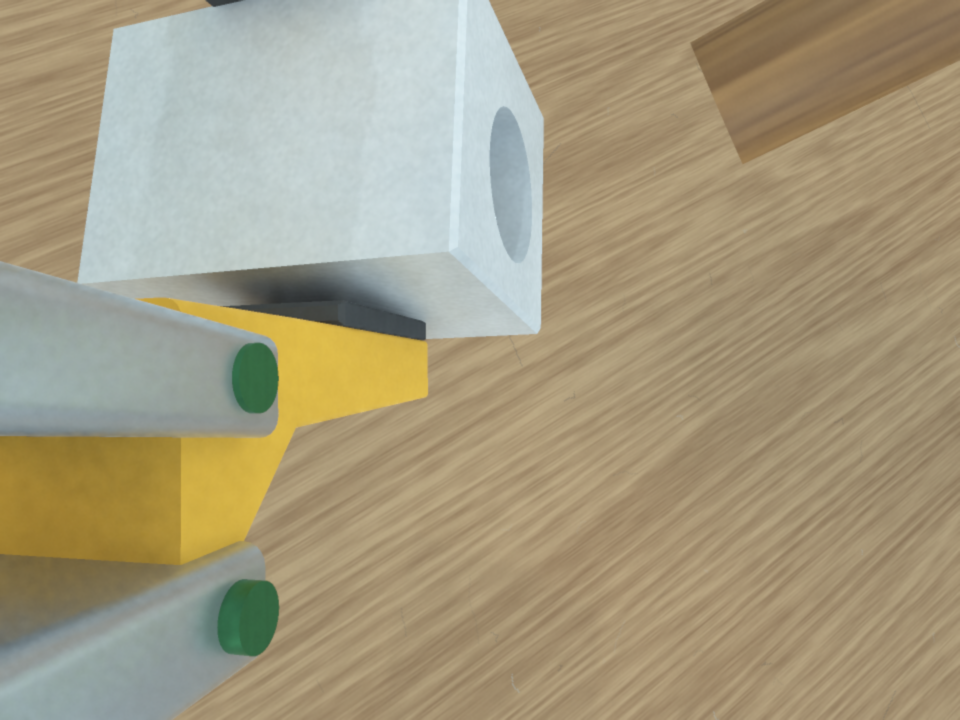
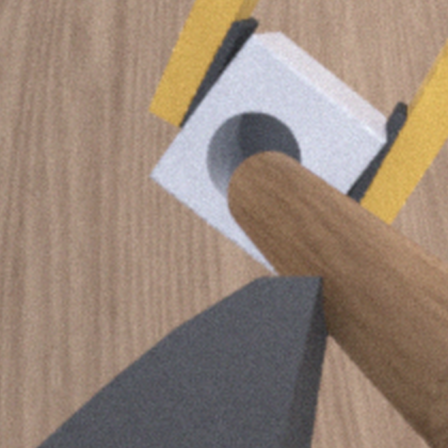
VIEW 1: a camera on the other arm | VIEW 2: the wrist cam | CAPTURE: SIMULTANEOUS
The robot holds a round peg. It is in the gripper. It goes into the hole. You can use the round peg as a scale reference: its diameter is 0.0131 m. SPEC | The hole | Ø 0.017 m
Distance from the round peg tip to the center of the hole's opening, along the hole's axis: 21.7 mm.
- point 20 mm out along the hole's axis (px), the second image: x=235, y=180
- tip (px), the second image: x=268, y=194
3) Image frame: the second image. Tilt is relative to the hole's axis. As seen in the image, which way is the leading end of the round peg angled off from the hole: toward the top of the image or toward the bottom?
top
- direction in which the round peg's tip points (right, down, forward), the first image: [-0.84, 0.36, 0.41]
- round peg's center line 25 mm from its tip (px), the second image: x=315, y=237
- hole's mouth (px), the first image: x=513, y=186
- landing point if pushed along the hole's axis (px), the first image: x=509, y=133
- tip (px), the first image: x=716, y=104
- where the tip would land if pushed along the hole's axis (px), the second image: x=284, y=171
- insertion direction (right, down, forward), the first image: [-0.95, 0.03, 0.32]
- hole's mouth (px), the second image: x=253, y=160
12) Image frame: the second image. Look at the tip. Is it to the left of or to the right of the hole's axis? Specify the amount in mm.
5.3 mm right
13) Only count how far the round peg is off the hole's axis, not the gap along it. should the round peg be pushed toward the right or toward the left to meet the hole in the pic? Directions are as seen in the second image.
toward the left
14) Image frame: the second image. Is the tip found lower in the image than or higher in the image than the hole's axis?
lower
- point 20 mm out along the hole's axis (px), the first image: x=701, y=164
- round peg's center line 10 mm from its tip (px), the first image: x=819, y=50
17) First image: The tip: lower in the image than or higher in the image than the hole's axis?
higher
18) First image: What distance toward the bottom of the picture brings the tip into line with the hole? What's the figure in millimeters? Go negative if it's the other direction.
5.7
